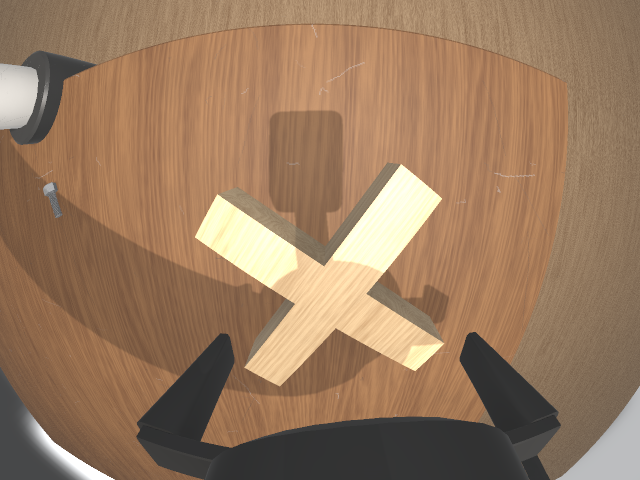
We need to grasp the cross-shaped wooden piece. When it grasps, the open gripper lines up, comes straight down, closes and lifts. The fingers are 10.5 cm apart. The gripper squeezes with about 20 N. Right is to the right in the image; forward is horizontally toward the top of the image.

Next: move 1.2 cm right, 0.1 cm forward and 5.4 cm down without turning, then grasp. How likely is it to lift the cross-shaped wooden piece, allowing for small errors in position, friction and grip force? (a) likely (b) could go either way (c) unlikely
a

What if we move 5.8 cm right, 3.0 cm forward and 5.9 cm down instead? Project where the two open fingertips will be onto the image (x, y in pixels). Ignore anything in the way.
(357, 243) and (509, 244)

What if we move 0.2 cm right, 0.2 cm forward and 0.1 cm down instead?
(236, 344) and (467, 341)

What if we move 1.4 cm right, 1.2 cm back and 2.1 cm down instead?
(273, 343) and (465, 339)

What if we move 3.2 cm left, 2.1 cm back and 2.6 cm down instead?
(200, 341) and (382, 350)

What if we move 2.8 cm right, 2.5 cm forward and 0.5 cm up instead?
(288, 311) and (529, 301)

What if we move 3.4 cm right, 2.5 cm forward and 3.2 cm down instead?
(312, 270) and (500, 268)

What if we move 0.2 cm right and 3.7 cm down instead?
(256, 307) and (442, 307)

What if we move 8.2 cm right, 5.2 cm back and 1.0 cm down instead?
(394, 406) and (535, 380)
